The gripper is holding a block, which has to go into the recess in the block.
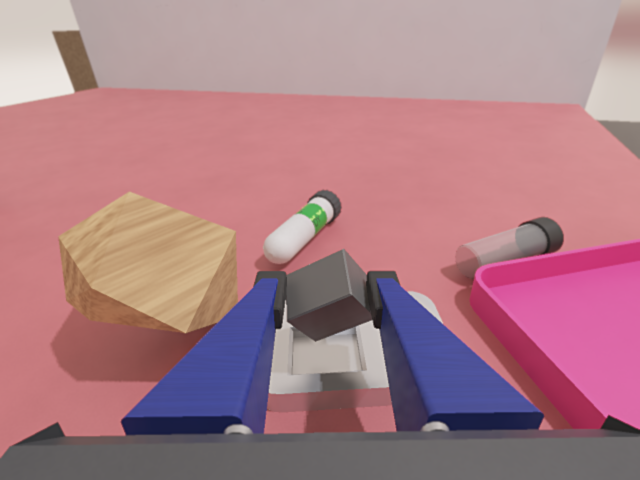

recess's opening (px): (325, 347)
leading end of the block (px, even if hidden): (342, 307)
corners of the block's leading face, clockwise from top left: (313, 298), (366, 276), (375, 318), (317, 340)
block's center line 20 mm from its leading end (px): (315, 284)
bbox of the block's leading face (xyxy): [313, 276, 375, 340]
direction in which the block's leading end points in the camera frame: [0.50, 0.55, 0.66]
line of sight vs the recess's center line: 42°
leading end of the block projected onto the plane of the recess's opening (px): (342, 347)
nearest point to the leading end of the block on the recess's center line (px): (323, 308)

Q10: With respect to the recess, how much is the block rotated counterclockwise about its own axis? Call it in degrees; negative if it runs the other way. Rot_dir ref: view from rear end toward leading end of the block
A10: -2

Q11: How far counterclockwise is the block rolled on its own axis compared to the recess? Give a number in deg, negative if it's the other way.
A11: -2

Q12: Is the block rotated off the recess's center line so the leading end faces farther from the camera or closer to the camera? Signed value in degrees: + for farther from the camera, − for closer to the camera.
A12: 18

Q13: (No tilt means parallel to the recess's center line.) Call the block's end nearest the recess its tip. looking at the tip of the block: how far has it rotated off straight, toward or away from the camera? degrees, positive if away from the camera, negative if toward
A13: +18°

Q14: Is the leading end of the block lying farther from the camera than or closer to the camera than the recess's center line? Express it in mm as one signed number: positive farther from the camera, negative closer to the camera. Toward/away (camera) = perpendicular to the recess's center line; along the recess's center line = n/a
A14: -0.1

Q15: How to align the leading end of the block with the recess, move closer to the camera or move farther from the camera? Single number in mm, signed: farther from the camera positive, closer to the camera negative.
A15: 0.1

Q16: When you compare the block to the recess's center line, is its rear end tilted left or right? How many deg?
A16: left, 29°

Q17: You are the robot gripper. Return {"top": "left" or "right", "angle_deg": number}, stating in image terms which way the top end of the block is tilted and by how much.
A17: {"top": "left", "angle_deg": 29}

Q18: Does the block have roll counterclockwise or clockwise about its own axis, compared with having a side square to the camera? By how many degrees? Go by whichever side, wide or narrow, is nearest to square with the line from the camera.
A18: clockwise, 33°
